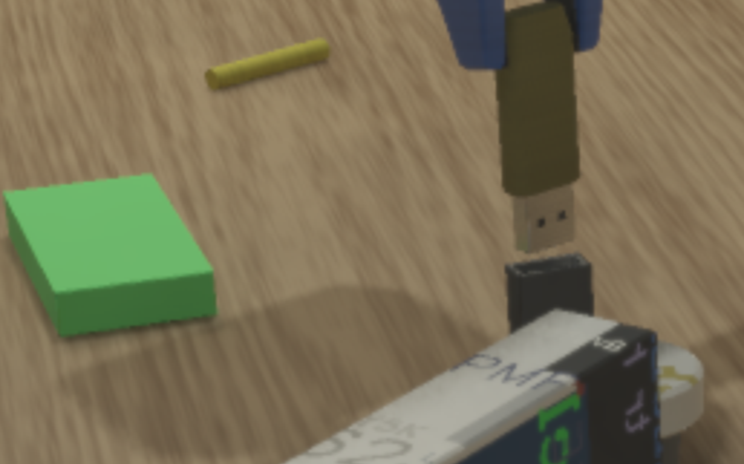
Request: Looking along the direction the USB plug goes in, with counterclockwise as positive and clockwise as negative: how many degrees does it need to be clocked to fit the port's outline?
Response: -21°
